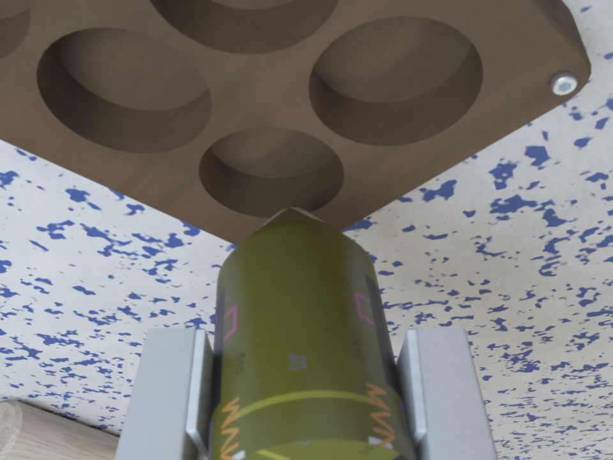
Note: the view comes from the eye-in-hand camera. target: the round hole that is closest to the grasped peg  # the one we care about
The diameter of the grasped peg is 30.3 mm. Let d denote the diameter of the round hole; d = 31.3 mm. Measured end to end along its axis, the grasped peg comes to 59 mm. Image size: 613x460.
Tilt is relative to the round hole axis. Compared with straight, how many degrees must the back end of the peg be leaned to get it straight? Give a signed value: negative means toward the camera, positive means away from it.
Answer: +15°
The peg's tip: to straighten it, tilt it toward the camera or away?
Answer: Toward, by 15°.
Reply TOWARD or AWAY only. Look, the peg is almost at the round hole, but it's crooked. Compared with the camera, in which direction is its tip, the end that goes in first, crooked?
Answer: AWAY
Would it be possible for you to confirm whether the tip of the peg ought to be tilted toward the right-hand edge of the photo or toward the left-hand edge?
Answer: It ought to be tilted toward the right-hand edge.
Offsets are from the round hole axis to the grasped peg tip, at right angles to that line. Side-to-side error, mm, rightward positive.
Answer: 4.6 mm
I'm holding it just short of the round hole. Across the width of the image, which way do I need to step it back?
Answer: To the left.
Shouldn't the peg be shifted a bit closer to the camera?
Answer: Yes
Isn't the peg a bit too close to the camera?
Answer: No
